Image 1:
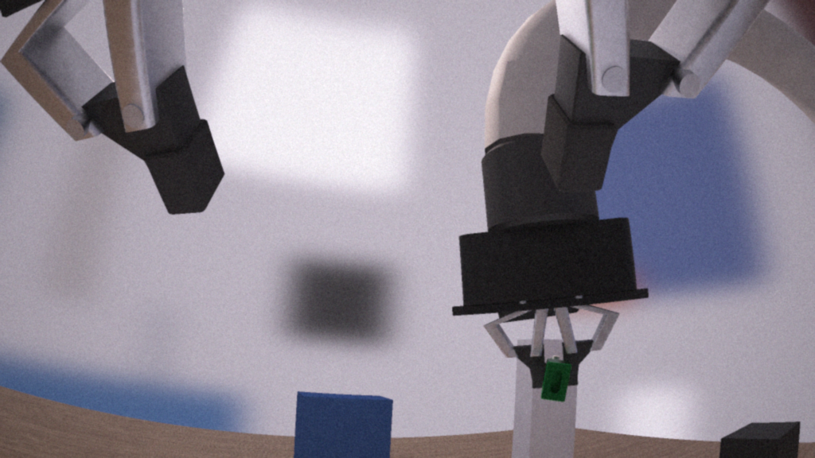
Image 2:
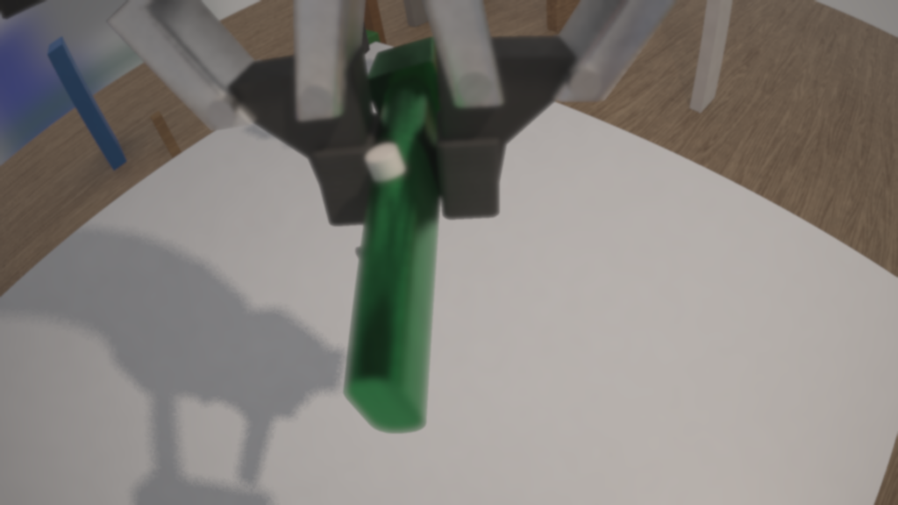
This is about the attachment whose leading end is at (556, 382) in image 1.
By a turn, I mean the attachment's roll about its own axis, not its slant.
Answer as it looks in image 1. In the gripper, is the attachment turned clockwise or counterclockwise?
clockwise
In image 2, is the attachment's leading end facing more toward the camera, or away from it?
away
